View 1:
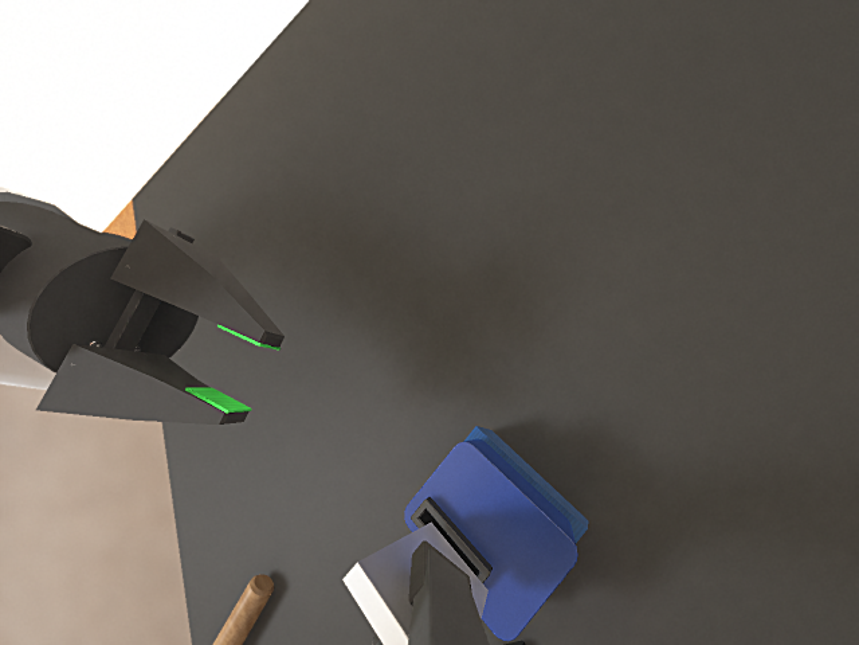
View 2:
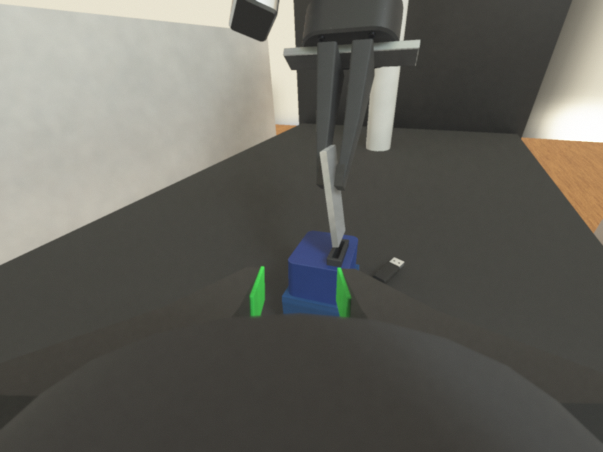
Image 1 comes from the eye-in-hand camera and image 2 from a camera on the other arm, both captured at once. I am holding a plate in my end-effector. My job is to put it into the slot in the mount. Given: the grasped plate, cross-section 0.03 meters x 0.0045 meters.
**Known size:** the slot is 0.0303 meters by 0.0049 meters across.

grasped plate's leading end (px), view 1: (454, 559)

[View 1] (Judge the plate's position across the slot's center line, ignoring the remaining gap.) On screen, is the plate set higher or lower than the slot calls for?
lower
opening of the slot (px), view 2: (338, 248)
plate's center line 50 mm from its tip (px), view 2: (331, 176)
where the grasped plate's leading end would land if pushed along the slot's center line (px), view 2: (338, 245)
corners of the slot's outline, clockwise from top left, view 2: (339, 239), (345, 240), (338, 258), (331, 257)
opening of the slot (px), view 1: (447, 544)
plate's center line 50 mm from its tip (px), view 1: (420, 604)
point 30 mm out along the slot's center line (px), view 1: (422, 575)
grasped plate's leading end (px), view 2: (339, 238)

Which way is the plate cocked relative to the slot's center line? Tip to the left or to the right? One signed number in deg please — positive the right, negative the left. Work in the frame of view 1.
-5.4
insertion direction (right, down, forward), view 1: [0.33, 0.28, 0.90]

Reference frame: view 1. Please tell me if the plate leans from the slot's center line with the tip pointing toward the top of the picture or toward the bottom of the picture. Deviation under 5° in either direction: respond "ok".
down

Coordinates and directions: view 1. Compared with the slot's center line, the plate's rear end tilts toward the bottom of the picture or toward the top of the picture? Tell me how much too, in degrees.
up, 7.9°
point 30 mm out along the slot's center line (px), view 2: (341, 212)
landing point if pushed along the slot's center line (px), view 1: (458, 553)
